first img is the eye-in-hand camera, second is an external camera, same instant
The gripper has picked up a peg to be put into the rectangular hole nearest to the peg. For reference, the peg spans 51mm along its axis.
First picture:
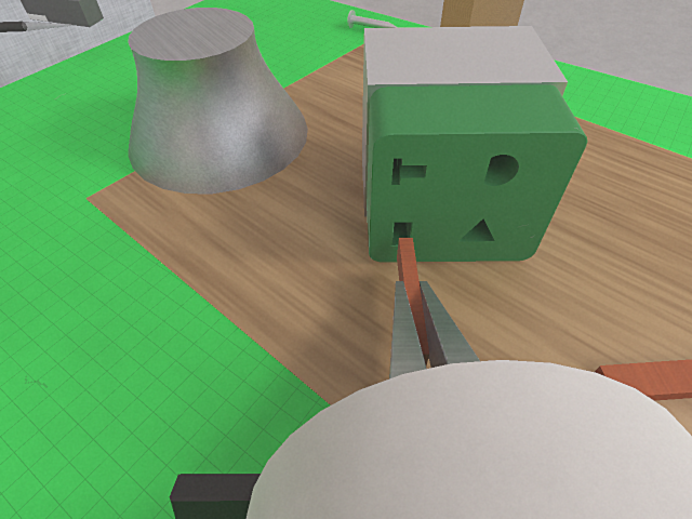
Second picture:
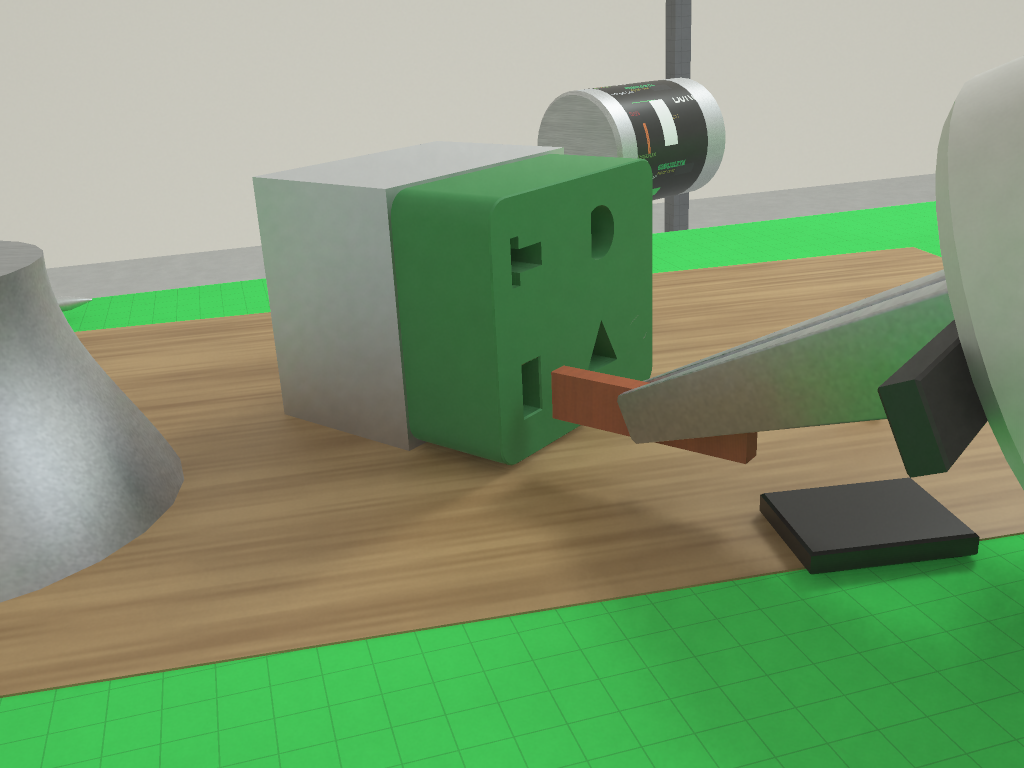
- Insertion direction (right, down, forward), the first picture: [0.00, -0.76, 0.65]
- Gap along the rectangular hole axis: 8 mm
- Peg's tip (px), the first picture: (404, 248)
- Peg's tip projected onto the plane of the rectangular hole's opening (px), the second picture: (533, 386)
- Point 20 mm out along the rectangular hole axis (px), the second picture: (600, 402)
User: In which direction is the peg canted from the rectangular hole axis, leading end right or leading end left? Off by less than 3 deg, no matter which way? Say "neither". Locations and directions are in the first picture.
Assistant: neither
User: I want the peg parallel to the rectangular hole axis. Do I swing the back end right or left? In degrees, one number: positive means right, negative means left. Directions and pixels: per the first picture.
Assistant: -1
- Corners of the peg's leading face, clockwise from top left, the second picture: (551, 372), (563, 365), (565, 411), (552, 418)
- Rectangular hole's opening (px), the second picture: (532, 387)
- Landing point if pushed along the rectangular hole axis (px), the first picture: (402, 234)
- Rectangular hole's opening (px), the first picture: (401, 234)
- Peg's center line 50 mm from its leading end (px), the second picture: (749, 433)
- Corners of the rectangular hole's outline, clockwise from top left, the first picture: (394, 223), (411, 223), (408, 245), (392, 245)
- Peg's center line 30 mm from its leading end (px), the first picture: (412, 310)
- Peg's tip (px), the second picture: (558, 391)
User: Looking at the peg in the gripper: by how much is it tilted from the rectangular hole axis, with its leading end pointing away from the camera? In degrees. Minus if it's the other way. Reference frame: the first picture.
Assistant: 0
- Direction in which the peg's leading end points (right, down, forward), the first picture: [-0.01, -0.76, 0.65]
